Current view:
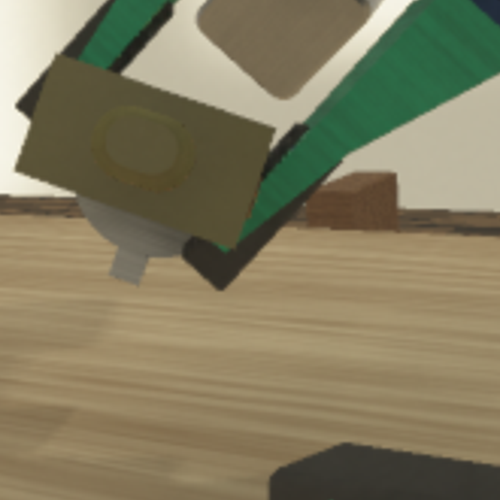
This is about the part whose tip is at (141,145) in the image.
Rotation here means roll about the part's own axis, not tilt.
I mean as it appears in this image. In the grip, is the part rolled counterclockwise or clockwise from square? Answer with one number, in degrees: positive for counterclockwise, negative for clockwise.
23
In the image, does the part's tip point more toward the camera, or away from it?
Toward
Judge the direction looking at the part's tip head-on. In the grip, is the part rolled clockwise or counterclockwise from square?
Counterclockwise
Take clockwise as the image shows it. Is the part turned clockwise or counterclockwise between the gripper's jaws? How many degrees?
Counterclockwise, 23°
